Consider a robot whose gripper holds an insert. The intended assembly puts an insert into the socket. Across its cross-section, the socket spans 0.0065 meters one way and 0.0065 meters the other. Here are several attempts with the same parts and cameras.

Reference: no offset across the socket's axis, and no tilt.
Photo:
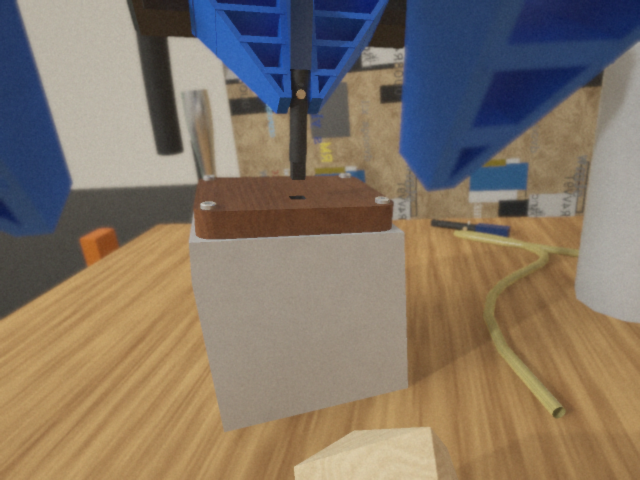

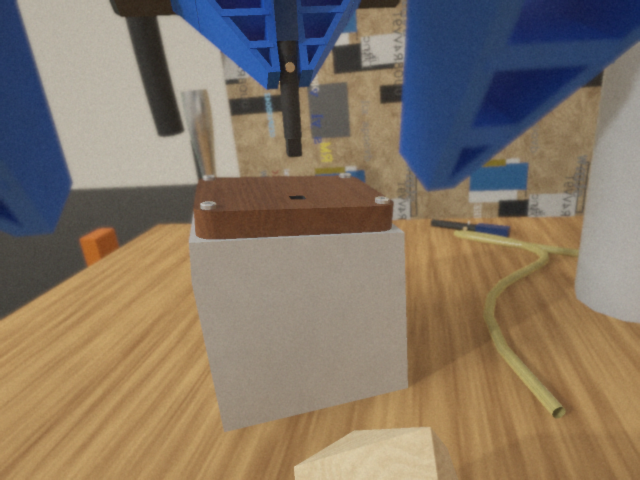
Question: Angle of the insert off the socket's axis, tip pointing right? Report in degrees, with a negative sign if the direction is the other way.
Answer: 4.6
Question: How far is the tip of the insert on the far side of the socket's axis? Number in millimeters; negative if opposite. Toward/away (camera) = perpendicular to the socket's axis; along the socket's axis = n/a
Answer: -1.8
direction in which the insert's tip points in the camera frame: [0.05, 0.92, 0.39]
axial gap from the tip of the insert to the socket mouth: 17.2 mm

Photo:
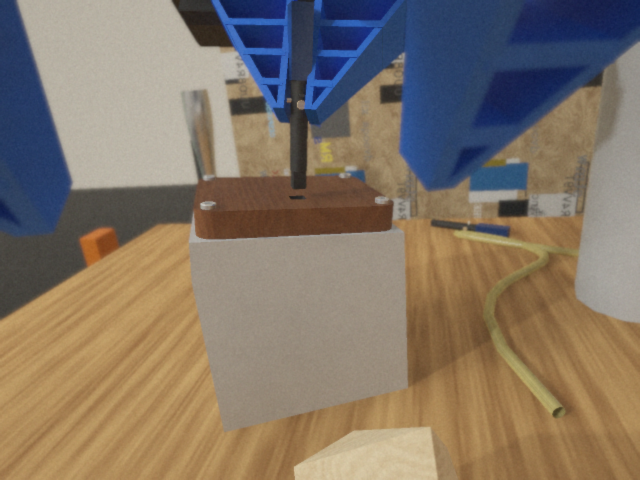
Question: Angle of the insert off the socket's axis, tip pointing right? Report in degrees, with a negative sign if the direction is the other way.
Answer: 0.0
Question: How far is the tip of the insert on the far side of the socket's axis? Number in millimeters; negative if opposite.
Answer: 0.1
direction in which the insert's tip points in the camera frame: [-0.03, 0.94, 0.33]
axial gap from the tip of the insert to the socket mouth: 4.0 mm

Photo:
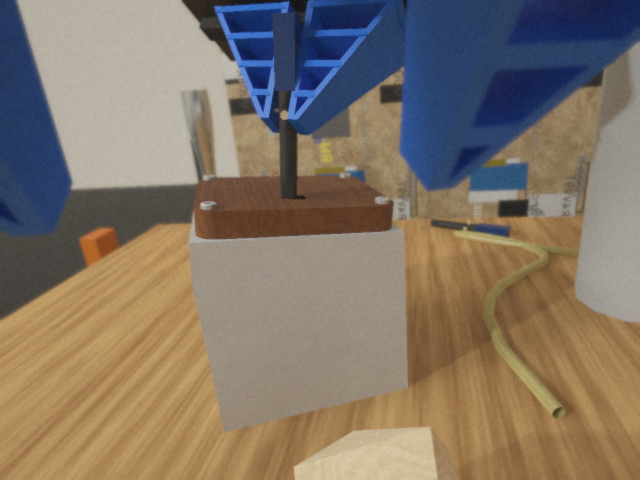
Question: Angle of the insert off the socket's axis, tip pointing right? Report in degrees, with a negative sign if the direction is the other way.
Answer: 1.0
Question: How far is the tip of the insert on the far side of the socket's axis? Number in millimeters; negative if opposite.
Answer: -0.5
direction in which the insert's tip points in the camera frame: [-0.01, 0.94, 0.33]
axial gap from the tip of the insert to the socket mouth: 0.2 mm

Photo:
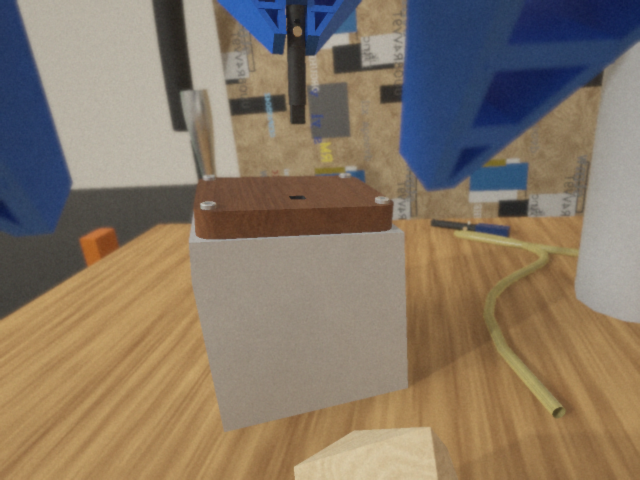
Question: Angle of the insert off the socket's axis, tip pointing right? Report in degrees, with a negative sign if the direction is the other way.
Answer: 1.9
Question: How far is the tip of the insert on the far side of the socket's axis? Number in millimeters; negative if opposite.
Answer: 2.3
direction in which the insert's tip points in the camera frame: [0.01, 0.94, 0.34]
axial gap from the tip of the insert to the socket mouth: 29.1 mm

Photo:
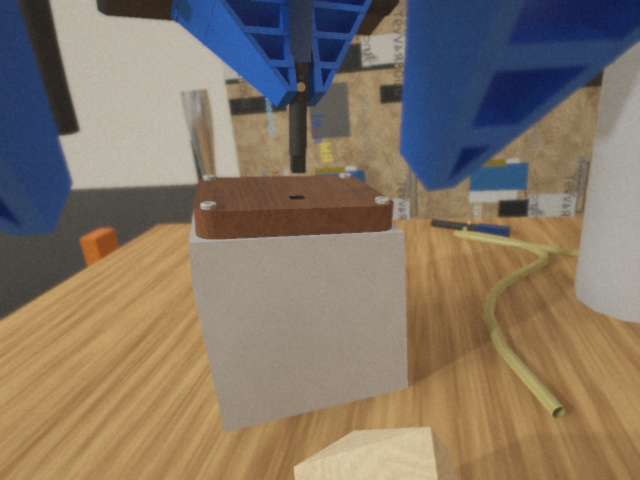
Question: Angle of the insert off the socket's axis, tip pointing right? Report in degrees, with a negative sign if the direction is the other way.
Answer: 0.2
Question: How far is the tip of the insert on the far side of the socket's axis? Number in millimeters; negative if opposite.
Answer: 0.1
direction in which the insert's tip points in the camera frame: [-0.02, 0.94, 0.33]
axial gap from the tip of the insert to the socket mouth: 10.3 mm

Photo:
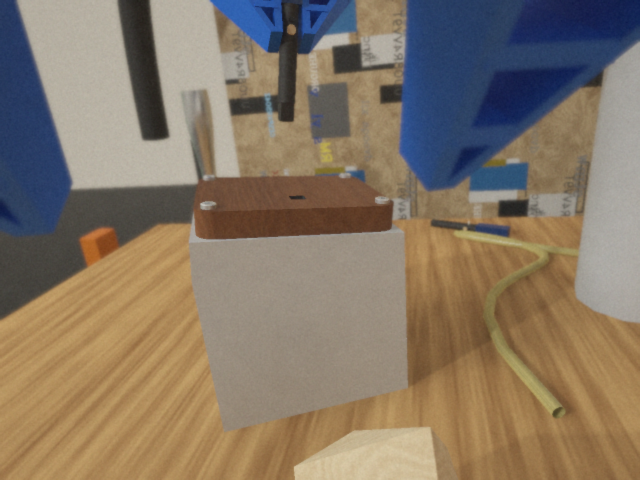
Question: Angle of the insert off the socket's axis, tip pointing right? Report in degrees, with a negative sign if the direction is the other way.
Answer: -1.9
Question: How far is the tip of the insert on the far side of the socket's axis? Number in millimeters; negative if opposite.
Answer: 3.8
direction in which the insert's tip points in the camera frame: [-0.06, 0.95, 0.31]
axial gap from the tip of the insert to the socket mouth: 29.9 mm

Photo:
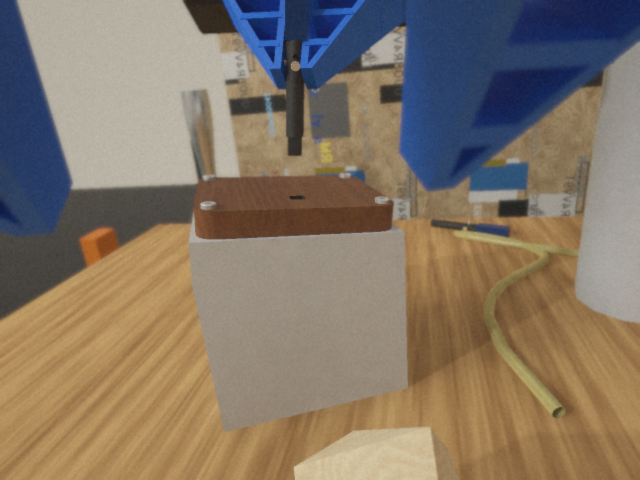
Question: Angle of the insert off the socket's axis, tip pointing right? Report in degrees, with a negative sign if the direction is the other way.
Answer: 0.0
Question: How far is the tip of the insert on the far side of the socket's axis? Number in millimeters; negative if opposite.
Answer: -0.6
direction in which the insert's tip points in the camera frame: [-0.03, 0.94, 0.33]
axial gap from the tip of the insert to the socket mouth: 17.4 mm
